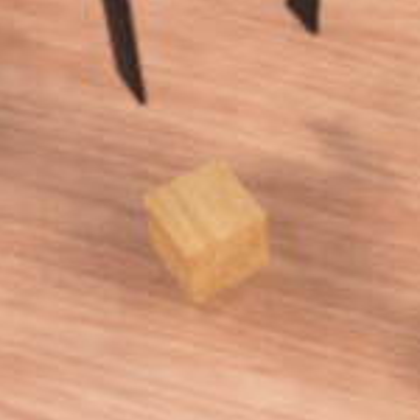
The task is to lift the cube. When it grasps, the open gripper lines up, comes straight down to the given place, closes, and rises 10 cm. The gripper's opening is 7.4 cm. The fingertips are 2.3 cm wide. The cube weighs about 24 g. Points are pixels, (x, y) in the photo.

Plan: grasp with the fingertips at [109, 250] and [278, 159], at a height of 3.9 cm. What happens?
The fingers miss it, and close on air.
